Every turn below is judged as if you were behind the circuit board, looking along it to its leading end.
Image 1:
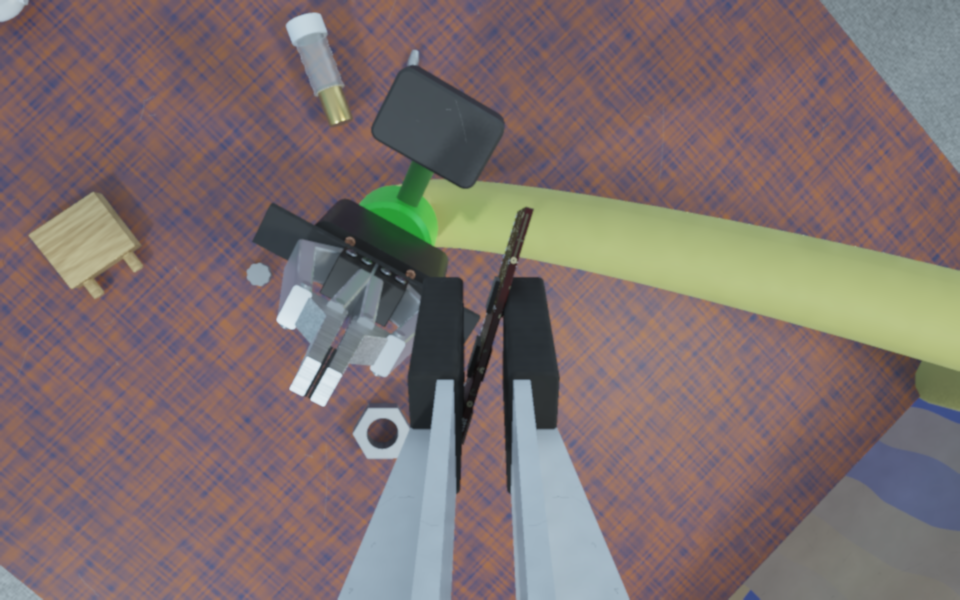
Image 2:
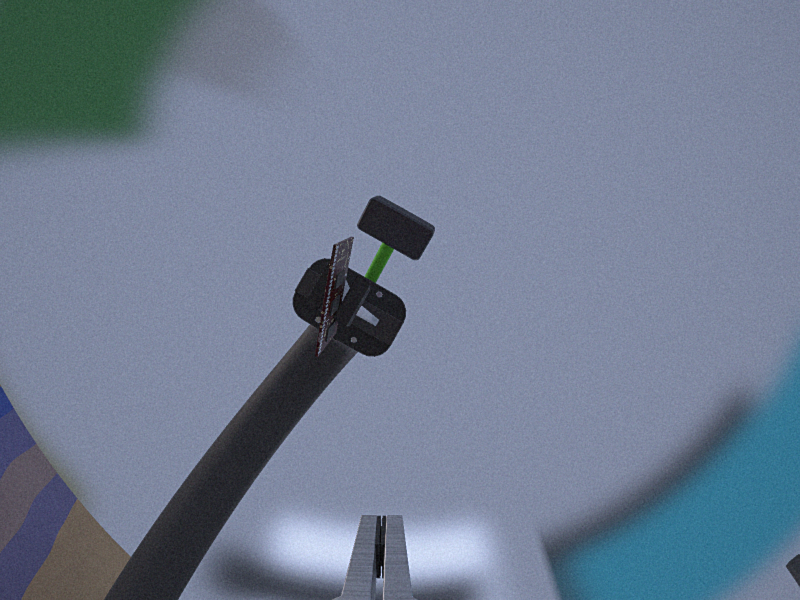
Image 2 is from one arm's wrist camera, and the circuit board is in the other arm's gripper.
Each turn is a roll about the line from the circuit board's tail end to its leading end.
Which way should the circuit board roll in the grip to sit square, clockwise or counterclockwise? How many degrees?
16.8° counterclockwise
